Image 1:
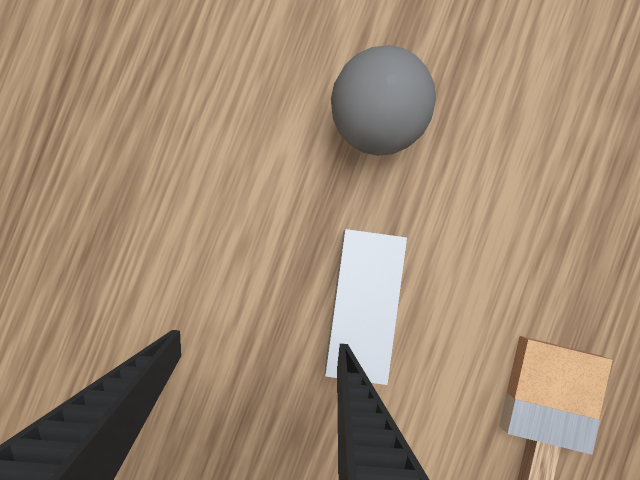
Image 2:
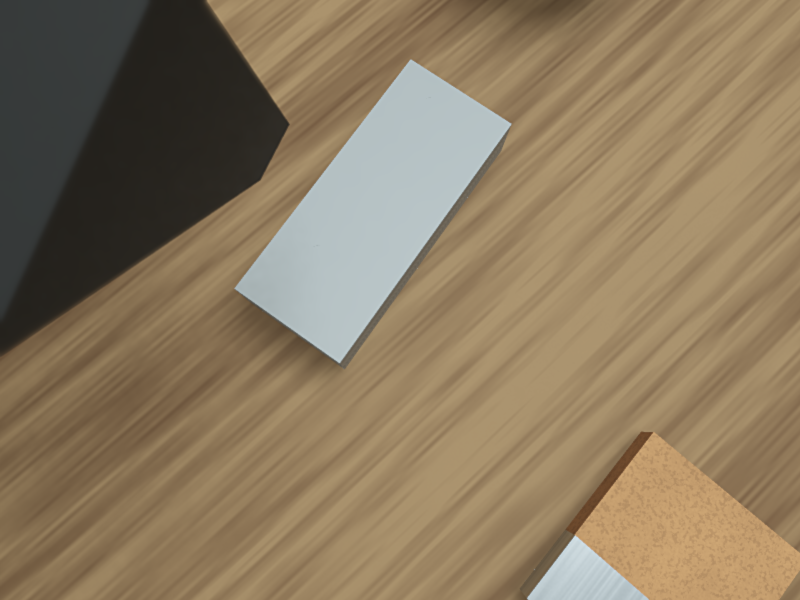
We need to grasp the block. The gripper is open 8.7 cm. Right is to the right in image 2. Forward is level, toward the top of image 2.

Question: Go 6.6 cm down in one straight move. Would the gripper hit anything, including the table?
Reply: Yes.
